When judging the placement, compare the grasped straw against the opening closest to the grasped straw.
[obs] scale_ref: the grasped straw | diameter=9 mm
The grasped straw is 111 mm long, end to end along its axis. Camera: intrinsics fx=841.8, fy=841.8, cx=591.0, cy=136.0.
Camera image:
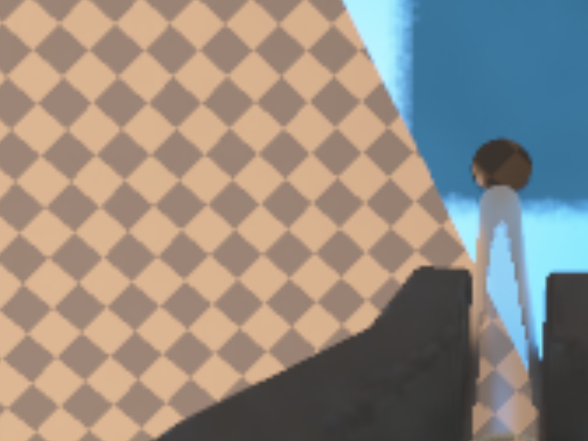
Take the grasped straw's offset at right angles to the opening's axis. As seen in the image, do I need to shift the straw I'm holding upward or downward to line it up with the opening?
upward
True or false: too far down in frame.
True
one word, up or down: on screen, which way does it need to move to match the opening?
up
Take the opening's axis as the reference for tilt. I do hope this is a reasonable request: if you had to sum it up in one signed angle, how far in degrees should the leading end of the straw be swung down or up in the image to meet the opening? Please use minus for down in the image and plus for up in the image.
-2°
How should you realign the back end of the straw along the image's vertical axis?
Tilt it up
